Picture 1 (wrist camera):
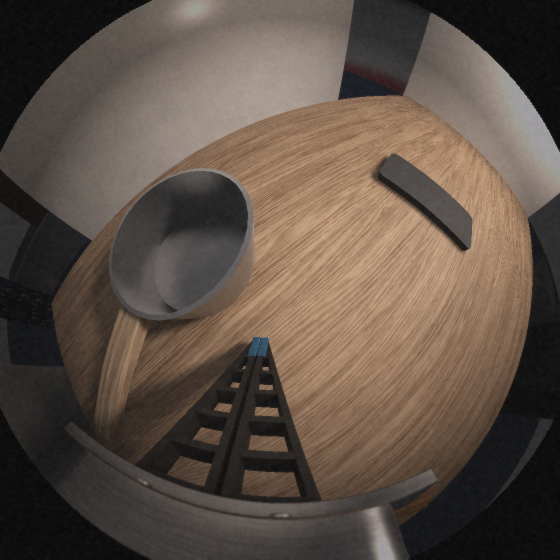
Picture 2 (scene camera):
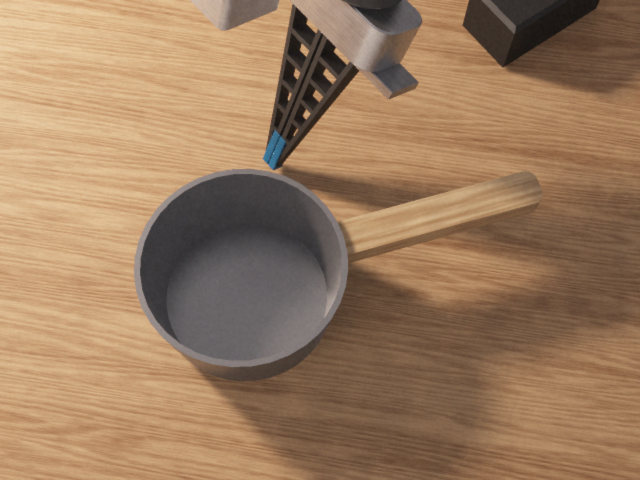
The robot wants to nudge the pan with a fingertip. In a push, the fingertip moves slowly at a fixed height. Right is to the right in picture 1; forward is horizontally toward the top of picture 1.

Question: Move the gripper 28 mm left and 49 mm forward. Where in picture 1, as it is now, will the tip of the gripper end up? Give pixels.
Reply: [229, 280]

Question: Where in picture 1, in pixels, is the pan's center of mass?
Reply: [183, 260]

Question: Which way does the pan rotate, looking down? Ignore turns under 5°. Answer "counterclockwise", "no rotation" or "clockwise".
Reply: counterclockwise
